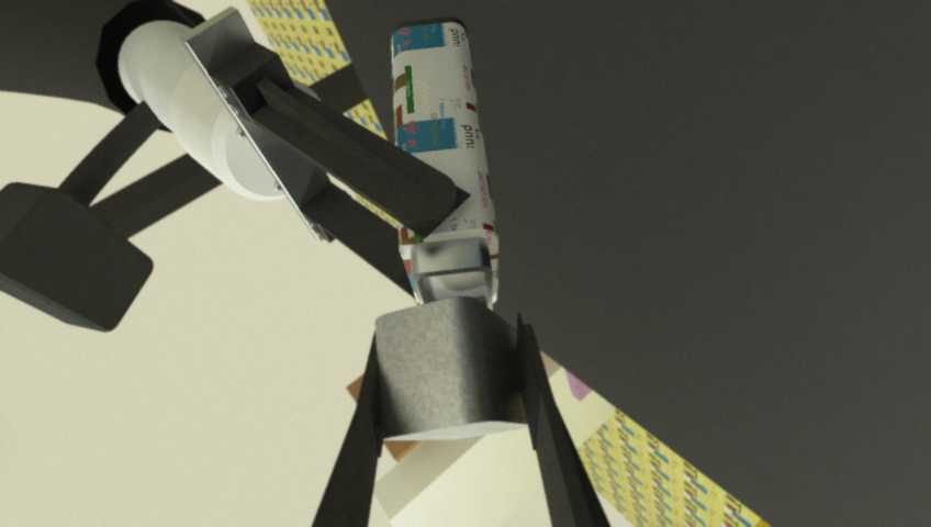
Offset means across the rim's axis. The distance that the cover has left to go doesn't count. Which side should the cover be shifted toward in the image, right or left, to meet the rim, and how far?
Right, 1.2 mm
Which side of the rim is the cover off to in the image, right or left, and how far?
Left, 1.2 mm
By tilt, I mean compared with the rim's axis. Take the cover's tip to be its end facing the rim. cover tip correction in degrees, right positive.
2
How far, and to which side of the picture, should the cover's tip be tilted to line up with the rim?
2° to the right
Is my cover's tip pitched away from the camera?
No.
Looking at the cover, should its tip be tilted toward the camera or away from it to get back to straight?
away
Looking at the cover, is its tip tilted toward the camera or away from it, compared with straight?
toward
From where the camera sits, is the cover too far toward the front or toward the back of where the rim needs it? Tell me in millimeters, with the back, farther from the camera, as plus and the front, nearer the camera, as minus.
-8.5 mm
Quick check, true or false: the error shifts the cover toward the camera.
True
